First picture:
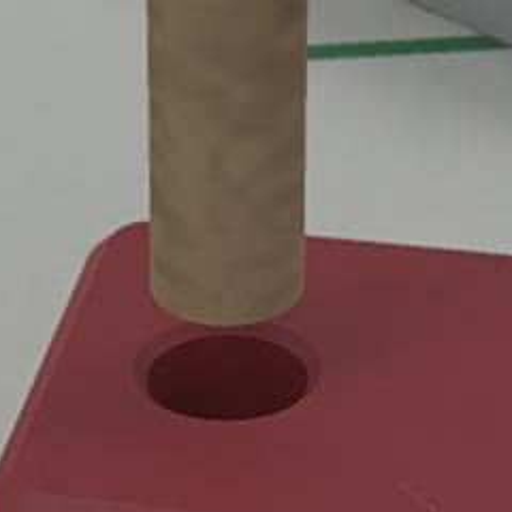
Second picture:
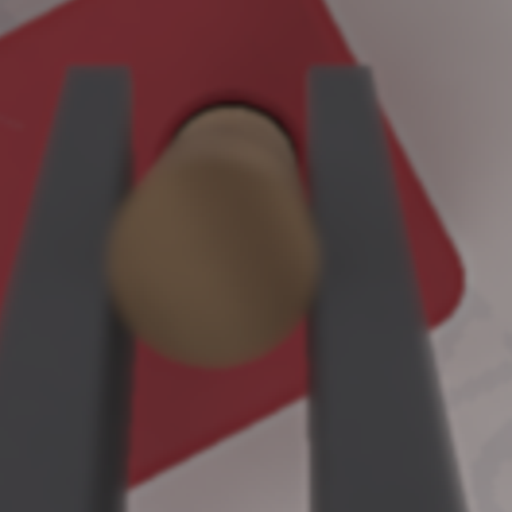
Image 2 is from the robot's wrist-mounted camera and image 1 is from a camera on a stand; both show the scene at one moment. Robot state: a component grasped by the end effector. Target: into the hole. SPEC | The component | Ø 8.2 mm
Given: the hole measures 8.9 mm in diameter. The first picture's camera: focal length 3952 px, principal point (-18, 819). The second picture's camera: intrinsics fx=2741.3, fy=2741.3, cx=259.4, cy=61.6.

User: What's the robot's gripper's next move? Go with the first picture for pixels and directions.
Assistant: It's lined up and straight, so push it straight in.
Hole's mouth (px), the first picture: (227, 368)
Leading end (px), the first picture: (227, 284)
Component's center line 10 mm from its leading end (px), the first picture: (227, 119)
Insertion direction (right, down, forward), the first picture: [0.04, 0.77, 0.64]
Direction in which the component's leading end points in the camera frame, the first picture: [0.04, 0.77, 0.64]
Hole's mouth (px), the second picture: (231, 168)
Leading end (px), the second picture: (231, 172)
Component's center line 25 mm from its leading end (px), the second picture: (226, 196)
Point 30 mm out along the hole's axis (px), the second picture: (226, 195)
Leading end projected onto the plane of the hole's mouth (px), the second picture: (231, 168)
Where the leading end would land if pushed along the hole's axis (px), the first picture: (227, 367)
